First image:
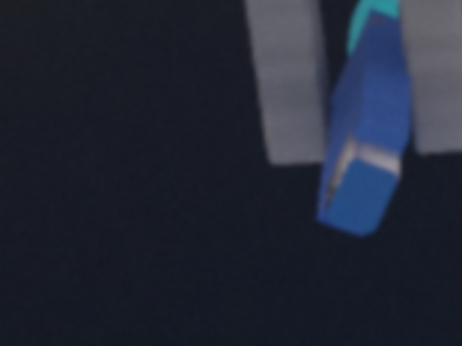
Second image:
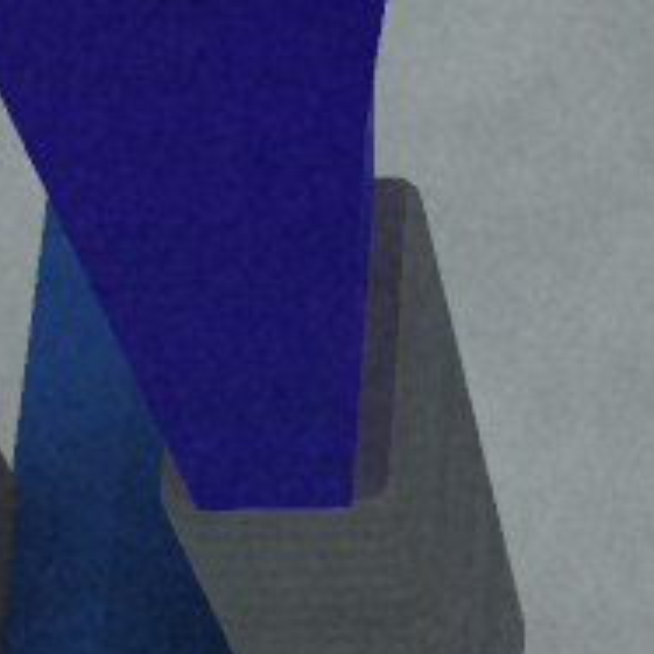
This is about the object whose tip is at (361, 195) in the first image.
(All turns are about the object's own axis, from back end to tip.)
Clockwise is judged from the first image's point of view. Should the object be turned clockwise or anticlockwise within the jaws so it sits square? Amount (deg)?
27.2° anticlockwise

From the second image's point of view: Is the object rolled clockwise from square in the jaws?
No

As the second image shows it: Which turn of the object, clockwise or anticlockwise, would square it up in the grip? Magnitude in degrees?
27.2° clockwise
